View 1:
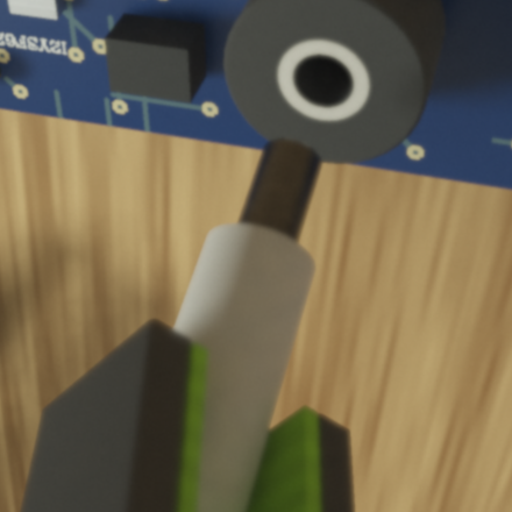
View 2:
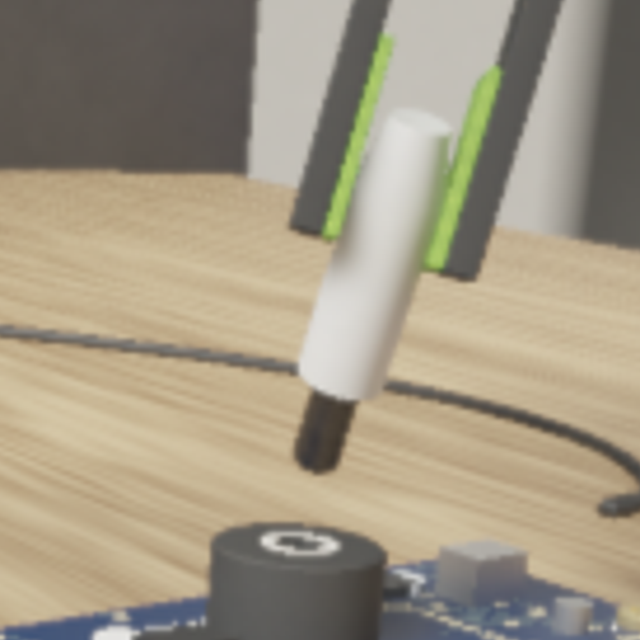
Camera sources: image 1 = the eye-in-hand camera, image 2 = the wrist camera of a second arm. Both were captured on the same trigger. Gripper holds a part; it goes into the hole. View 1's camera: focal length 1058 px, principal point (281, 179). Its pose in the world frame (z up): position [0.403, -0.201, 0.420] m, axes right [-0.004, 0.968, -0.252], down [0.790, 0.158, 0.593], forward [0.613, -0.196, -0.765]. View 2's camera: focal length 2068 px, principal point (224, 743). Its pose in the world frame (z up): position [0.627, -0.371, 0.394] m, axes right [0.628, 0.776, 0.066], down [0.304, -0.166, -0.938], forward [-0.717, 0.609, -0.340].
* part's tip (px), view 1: (294, 150)
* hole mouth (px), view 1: (323, 81)
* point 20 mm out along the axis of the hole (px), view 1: (268, 209)
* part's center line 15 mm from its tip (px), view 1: (247, 295)
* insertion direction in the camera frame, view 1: [0.25, -0.59, 0.76]
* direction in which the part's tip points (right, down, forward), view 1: [0.27, -0.81, 0.51]
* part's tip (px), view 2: (312, 465)
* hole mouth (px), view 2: (299, 543)
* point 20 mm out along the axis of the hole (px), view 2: (313, 365)
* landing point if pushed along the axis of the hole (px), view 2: (306, 547)
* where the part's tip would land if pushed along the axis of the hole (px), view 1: (317, 95)
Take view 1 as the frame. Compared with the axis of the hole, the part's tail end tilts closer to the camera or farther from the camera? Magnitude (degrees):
19° farther
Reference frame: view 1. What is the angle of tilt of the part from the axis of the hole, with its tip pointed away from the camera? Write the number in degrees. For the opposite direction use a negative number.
-19
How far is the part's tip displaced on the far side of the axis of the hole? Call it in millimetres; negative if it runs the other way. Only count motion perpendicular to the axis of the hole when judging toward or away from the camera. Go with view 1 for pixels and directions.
1.8
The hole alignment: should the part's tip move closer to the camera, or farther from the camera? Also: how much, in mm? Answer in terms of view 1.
1.8 mm closer
